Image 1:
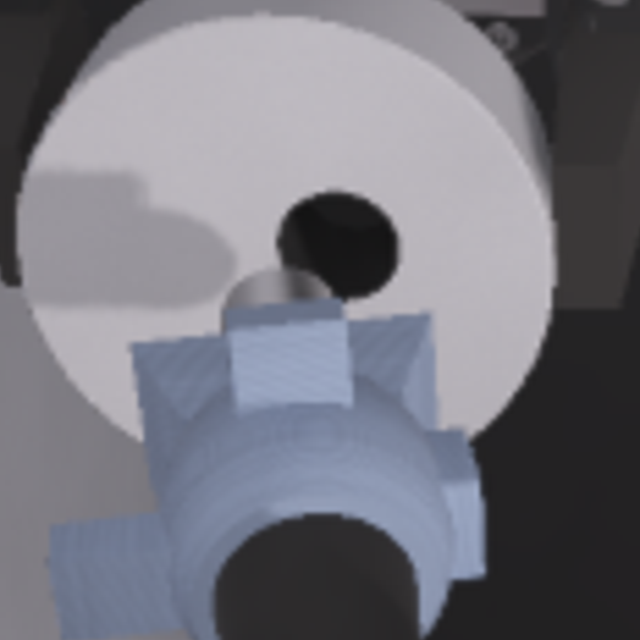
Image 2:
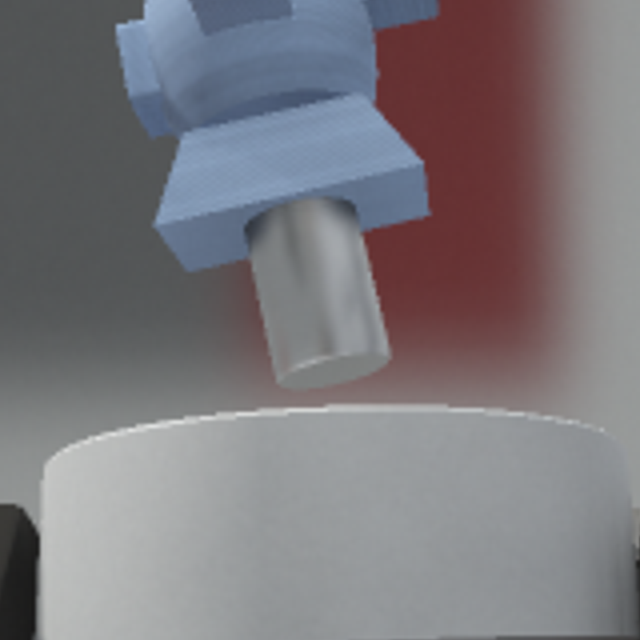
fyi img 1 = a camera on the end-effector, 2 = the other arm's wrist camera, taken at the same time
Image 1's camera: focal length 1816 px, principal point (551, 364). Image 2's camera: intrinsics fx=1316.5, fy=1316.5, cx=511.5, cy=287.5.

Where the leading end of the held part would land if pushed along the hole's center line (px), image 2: (336, 466)
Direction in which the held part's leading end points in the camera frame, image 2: [0.25, 0.93, -0.27]
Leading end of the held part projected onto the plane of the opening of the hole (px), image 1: (292, 271)
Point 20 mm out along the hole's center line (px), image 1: (314, 347)

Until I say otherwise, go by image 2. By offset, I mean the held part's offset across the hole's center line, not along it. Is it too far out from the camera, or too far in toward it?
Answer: Too far out from the camera, 2.1 mm.

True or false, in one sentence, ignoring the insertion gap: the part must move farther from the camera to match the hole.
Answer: False, it must not move farther from the camera.

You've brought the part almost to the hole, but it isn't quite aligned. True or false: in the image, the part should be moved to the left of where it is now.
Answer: True

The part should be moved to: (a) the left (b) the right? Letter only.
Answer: a

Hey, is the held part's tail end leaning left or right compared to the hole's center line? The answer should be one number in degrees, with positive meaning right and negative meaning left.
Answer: -12
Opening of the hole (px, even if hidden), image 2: (280, 464)
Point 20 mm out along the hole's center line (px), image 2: (280, 265)
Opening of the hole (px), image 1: (338, 247)
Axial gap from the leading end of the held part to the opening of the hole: 9.5 mm
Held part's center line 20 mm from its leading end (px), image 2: (293, 188)
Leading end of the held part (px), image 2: (334, 371)
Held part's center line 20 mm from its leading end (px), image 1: (293, 422)
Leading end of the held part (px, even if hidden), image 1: (279, 317)
